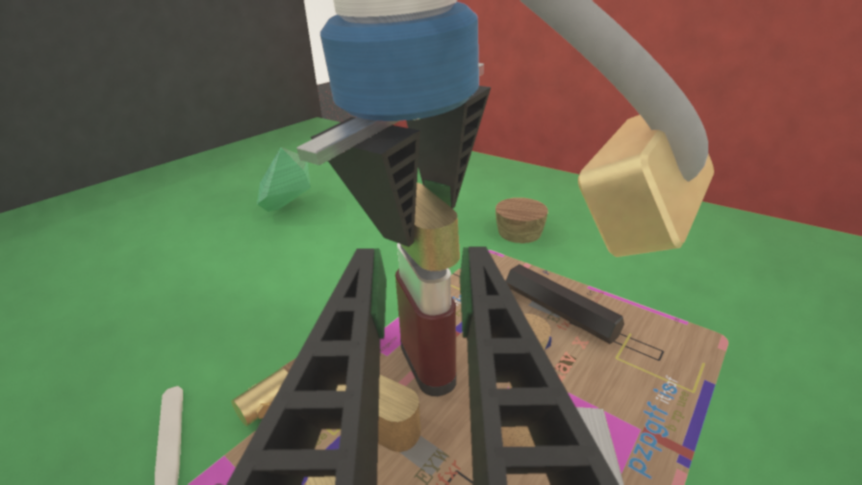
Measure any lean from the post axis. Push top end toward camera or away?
away
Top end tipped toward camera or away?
toward
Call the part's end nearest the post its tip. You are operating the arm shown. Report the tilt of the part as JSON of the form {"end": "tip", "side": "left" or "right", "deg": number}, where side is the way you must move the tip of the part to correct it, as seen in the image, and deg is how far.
{"end": "tip", "side": "left", "deg": 3}
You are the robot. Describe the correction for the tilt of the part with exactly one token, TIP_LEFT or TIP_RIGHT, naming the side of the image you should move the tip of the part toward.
TIP_LEFT
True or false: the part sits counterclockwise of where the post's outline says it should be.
True.
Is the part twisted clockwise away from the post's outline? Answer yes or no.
No
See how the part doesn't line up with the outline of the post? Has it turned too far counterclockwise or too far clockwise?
counterclockwise
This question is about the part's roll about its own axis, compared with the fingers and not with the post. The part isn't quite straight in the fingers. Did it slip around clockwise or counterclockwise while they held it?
It slipped around clockwise, 27 degrees.
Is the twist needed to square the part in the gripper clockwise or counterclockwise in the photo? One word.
counterclockwise
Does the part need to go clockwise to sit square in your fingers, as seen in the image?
No
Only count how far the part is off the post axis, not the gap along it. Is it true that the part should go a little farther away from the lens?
Yes
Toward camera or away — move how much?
2.4 mm away from the camera.
